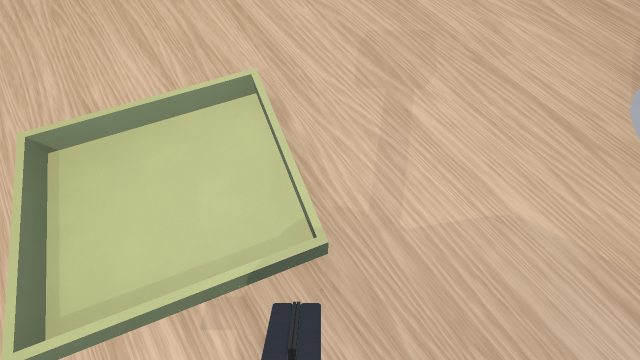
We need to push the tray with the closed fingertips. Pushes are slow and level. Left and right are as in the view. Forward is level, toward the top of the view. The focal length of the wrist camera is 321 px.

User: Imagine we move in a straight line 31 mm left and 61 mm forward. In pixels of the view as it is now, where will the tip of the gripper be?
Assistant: [240, 191]

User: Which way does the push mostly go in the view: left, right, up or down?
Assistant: up

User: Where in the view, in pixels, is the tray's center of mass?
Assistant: [170, 194]

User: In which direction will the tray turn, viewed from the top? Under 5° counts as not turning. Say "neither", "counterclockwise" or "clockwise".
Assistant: counterclockwise

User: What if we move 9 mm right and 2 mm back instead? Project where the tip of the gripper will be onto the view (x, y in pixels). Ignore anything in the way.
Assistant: [319, 329]

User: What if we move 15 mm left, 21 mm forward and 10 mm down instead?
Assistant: [268, 277]

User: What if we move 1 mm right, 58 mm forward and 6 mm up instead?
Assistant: [303, 190]

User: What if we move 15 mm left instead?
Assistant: [260, 324]

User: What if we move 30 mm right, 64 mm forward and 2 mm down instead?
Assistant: [360, 188]
